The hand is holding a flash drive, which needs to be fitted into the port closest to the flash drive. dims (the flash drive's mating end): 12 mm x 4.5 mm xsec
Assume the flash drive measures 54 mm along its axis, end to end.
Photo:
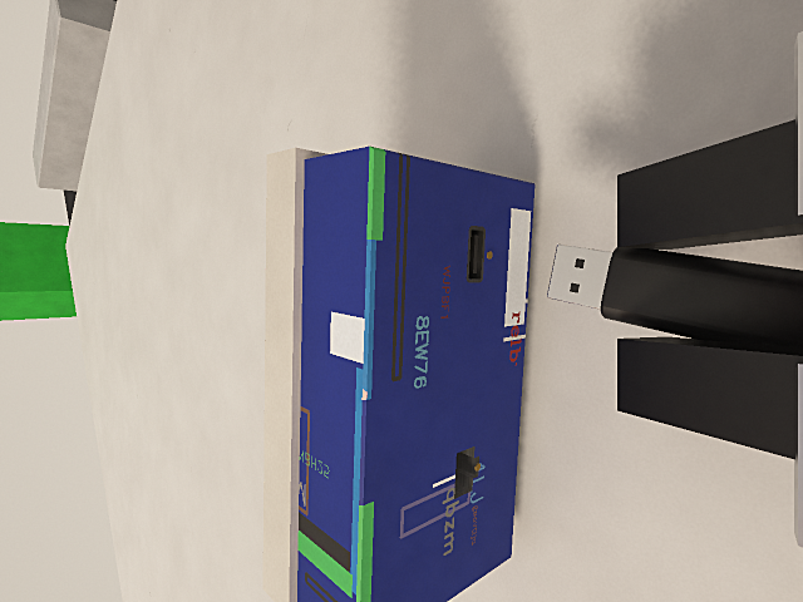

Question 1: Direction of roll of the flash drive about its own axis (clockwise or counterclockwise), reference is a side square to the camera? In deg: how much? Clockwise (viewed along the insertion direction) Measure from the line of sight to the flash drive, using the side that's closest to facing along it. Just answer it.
counterclockwise, 3°
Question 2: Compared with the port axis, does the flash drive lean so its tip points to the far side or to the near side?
near side
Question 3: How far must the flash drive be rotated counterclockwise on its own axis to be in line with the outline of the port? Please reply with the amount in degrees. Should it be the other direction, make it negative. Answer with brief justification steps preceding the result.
Across its tip, its midline runs from (549, 297) to (560, 244)
Matched to the port, that would run from (550, 297) to (560, 244)
So it's rolled about 2° clockwise
So: 2
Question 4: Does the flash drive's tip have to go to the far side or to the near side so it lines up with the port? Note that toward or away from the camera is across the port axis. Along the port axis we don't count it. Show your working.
Tip at (555, 271), port at (476, 254)
Gap along the axis ≈ 21.1 mm
Pushed straight in, it lands at (480, 266)
Its miss has a component of 4.8 px to the far side
Scale that way ≈ 2.5 px/mm
Offset = 4.8 / 2.5 = 1.9 mm
So: near side
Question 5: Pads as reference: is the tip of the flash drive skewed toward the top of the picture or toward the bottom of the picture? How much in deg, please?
up, 12°
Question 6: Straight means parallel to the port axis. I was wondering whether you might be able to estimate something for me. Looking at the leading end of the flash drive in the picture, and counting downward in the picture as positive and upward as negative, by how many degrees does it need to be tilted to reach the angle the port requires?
+7°
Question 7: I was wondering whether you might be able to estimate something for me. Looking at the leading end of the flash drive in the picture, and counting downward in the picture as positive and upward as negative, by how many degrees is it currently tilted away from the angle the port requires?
-7°
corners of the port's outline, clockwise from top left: (471, 229), (483, 230), (480, 279), (468, 279)
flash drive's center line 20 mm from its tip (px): (651, 289)
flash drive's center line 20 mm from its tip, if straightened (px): (648, 276)
